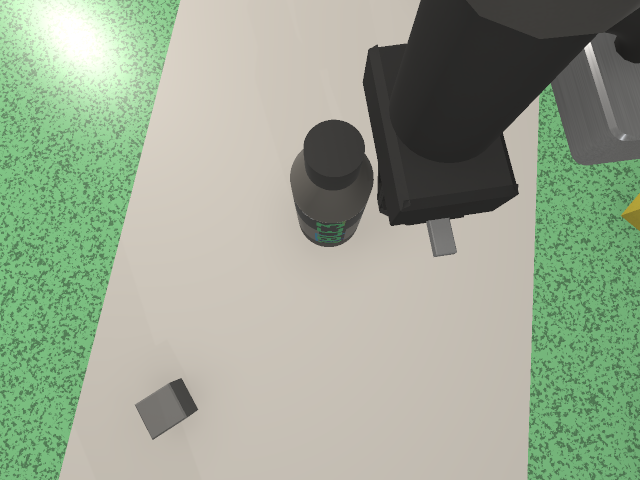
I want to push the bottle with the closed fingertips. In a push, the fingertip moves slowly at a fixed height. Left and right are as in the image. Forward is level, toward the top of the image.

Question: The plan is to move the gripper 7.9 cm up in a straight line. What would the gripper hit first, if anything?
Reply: Nothing
